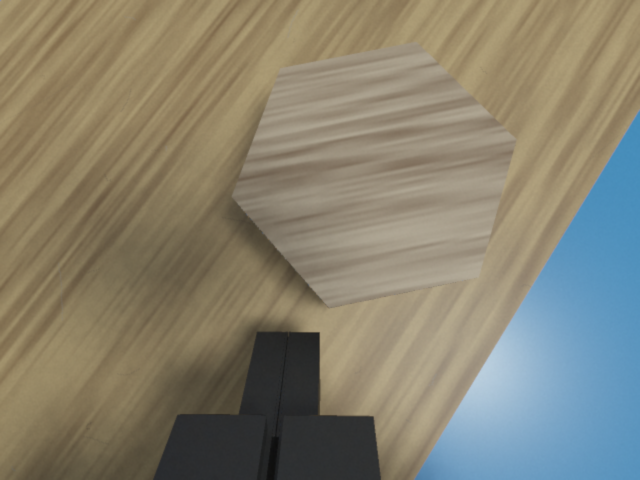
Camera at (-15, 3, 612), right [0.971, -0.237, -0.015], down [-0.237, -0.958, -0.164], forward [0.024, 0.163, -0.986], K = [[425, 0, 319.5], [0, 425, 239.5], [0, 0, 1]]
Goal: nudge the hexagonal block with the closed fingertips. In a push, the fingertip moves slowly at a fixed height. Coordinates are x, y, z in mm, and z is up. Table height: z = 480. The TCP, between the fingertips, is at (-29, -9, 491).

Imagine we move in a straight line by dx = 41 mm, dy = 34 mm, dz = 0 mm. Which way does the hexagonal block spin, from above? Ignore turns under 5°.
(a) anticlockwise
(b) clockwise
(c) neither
a

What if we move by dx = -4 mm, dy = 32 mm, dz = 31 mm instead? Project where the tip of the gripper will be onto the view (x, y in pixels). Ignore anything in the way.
(226, 236)

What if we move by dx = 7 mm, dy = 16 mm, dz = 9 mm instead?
(299, 299)

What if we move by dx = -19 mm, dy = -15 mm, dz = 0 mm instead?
(233, 436)
